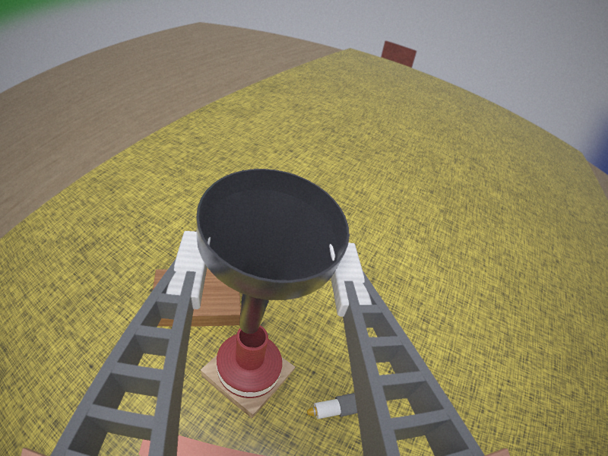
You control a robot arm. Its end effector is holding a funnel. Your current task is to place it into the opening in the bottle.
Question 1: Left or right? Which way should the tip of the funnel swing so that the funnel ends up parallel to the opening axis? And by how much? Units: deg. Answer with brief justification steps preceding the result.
Tip at (249, 324)
50 mm back along its center line: (261, 271)
If it were straight, that would be at (256, 262)
The difference has a component of 6.3 px right
At about 2.46 px/mm, that's 6.3 / 2.46 = 2.6 mm
Its back end leans asin(2.6 / 50) = 3° that way, so its tip points left
Answer: right, 3 deg
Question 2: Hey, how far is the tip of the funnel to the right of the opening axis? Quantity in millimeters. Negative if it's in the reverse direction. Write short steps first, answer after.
Tip at (249, 324), opening at (252, 336)
Gap along the axis ≈ 14.7 mm
Pushed straight in, it lands at (248, 337)
Its miss has a component of 4.3 px left
Scale that way ≈ 1.77 px/mm
Offset = 4.3 / 1.77 = 2.4 mm
Answer: -2.4
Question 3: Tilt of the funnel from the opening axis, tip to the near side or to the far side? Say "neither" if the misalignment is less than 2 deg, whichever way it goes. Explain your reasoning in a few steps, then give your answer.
Tip at (249, 324)
50 mm back along its center line: (261, 271)
If it were straight, that would be at (256, 262)
The difference has a component of 8.0 px to the near side
At about 1.85 px/mm, that's 8.0 / 1.85 = 4.3 mm
Its back end leans asin(4.3 / 50) = 5° that way, so its tip points to the far side
Answer: far side
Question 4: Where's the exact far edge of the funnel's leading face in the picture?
(250, 316)
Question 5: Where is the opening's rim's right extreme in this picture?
(265, 337)
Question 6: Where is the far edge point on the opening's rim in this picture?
(253, 325)
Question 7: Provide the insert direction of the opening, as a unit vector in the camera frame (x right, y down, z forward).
[-0.19, 0.74, 0.65]
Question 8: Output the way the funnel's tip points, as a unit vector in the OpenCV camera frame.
[-0.24, 0.67, 0.70]
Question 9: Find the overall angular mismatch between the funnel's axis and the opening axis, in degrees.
6 deg
